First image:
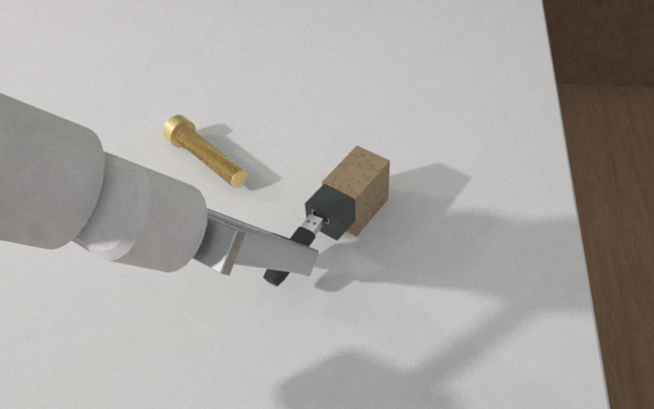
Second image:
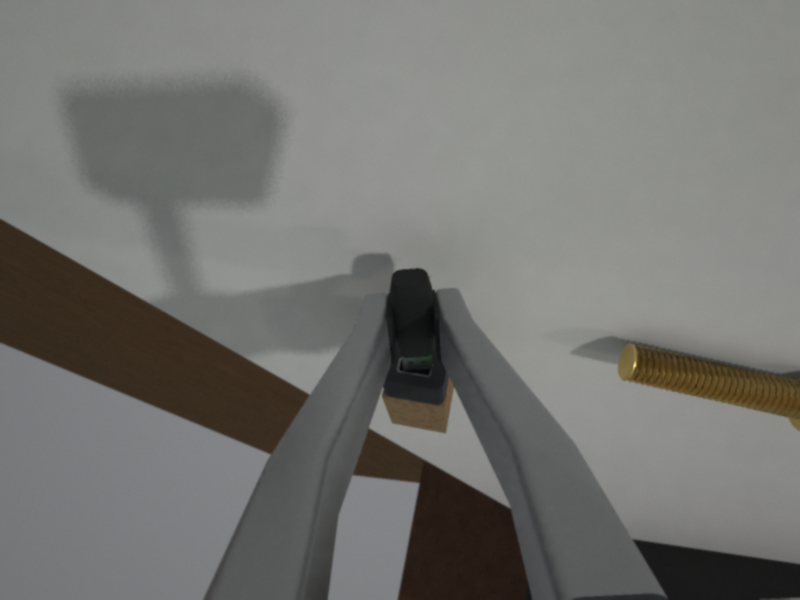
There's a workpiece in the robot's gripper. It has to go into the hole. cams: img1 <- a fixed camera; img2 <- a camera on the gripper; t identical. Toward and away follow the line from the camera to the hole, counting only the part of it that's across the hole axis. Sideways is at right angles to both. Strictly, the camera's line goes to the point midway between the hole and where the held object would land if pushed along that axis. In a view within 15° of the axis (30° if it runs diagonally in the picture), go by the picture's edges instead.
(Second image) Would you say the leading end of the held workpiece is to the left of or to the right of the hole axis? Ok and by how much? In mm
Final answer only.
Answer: right, 1.2 mm

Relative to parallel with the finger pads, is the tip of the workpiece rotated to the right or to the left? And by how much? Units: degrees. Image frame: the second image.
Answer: 0 deg

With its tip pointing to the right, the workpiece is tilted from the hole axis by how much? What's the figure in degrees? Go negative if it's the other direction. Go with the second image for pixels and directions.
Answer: -2

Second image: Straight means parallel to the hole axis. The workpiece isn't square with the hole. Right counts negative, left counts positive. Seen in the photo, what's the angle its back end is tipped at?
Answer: -2°

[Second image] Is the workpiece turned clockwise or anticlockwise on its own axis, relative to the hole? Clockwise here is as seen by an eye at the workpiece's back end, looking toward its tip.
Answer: anticlockwise

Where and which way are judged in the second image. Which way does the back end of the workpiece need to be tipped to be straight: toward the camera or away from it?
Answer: The back end needs to be tipped toward the camera.

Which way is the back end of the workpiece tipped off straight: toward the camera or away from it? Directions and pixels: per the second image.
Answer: The back end is tipped away from the camera.
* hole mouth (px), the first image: (320, 216)
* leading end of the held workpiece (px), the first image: (317, 218)
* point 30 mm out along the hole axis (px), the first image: (292, 246)
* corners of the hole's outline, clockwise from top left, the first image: (312, 210), (327, 218), (328, 223), (313, 215)
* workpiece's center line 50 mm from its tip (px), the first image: (273, 277)
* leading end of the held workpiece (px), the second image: (417, 364)
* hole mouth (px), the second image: (414, 367)
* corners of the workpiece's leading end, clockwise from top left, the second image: (402, 361), (431, 359), (432, 368), (403, 370)
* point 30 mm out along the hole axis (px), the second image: (409, 335)
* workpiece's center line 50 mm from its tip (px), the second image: (410, 284)
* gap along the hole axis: 1.6 mm
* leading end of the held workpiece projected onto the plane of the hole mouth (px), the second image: (417, 366)
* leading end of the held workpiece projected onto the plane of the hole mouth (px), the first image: (319, 216)
